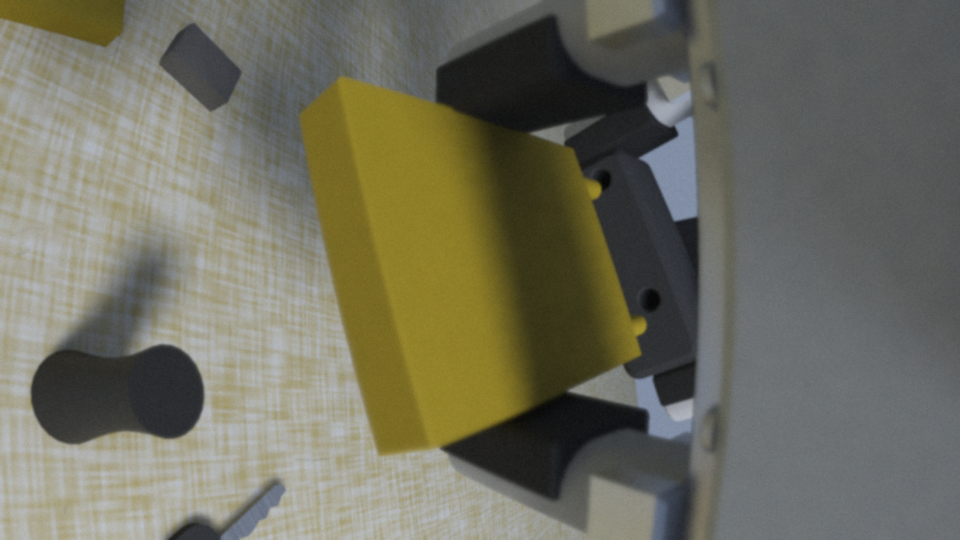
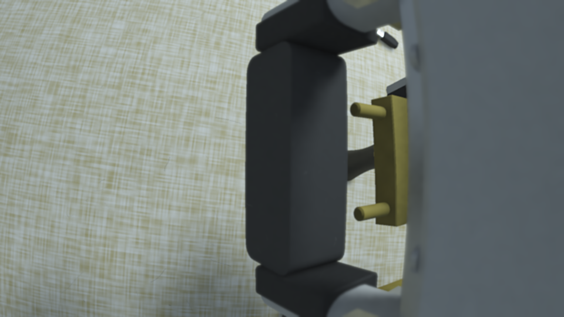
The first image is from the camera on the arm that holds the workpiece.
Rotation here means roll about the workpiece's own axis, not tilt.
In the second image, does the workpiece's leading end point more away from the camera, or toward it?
Toward
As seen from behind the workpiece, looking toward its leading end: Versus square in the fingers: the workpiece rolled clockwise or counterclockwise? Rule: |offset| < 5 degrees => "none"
Counterclockwise
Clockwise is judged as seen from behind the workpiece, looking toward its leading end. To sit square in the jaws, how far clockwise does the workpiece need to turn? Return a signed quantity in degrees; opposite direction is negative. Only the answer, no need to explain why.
19
